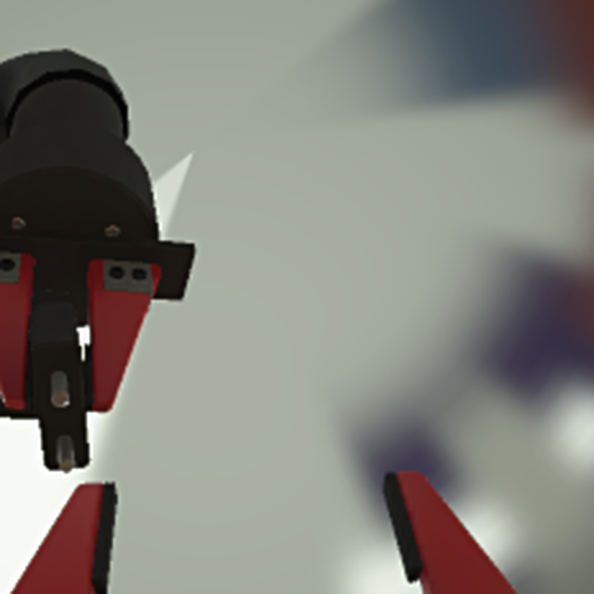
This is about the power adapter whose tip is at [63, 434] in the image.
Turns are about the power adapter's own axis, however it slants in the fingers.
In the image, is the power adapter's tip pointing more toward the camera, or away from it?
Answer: Toward

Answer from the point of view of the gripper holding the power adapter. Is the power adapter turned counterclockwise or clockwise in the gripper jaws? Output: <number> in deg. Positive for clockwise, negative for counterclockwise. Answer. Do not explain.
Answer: 8
